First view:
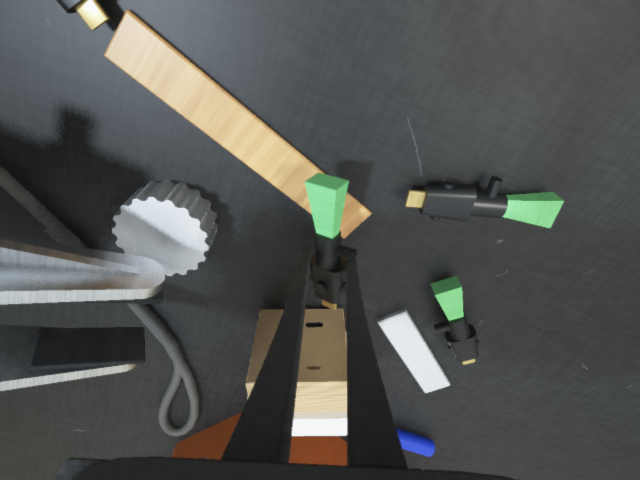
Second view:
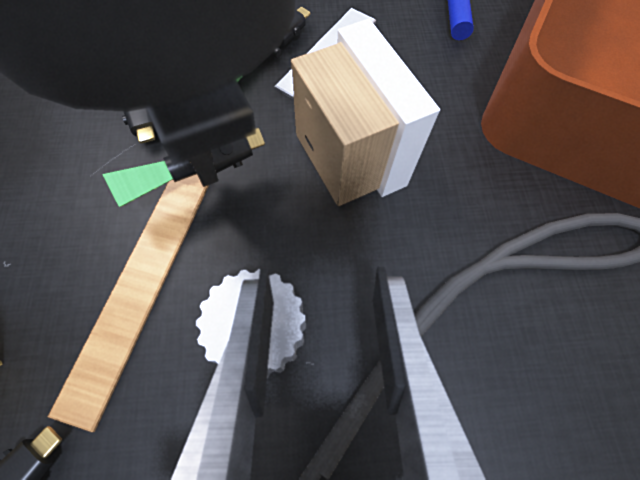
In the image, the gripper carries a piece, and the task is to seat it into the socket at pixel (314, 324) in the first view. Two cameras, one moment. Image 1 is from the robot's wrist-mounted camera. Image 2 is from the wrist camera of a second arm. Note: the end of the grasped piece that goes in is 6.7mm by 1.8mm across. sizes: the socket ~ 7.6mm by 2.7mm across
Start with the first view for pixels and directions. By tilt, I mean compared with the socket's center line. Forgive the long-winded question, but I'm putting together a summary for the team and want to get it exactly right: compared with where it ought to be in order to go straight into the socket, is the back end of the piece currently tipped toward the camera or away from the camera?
Toward
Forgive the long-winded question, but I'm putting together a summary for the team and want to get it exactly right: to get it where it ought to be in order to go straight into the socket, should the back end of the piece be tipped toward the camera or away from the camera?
Away
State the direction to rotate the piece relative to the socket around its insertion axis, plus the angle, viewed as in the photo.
counterclockwise, 34°
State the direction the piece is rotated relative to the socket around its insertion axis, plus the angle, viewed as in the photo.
clockwise, 34°
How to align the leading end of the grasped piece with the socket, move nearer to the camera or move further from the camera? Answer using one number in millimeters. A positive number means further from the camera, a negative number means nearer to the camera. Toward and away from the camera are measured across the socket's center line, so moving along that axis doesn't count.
6
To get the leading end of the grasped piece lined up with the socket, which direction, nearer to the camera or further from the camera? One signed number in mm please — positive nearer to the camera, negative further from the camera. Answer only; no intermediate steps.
-6
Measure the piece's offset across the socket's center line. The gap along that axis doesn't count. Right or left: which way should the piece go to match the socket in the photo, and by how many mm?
Left, 7 mm
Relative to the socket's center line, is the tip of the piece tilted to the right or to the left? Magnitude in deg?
1° right
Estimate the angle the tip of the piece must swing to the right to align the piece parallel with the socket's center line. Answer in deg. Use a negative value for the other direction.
-1
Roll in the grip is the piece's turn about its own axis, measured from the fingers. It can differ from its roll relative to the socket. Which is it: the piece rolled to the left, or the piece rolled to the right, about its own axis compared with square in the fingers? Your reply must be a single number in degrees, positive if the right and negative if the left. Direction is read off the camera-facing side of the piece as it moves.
-31
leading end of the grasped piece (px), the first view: (329, 306)
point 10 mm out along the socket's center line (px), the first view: (313, 308)
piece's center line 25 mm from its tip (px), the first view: (328, 257)
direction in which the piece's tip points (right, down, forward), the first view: [0.03, 0.81, 0.58]
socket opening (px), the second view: (309, 143)
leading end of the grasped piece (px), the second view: (261, 136)
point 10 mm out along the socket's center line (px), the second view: (286, 152)
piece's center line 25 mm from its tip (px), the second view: (198, 159)
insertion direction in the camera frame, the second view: [0.90, -0.41, 0.18]
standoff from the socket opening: 17 mm
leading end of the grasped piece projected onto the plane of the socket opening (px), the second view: (301, 120)
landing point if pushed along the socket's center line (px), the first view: (329, 335)
